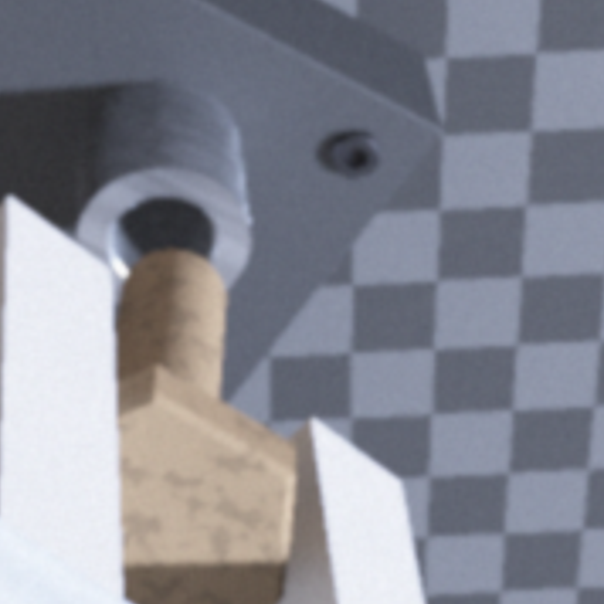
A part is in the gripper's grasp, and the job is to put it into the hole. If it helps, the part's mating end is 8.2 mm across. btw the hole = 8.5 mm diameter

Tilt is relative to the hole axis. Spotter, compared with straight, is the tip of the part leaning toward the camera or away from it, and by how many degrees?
Away from the camera, 8°
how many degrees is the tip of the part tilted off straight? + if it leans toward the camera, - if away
-8°
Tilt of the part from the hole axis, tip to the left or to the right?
right
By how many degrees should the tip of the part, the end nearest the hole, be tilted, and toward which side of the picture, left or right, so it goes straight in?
5° to the left
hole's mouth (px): (163,242)
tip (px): (172,297)
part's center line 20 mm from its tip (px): (158,426)
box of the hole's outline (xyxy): [111, 198, 215, 284]
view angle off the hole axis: 34°
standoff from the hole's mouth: 8.8 mm
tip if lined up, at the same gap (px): (167,304)
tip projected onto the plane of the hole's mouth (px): (168,235)
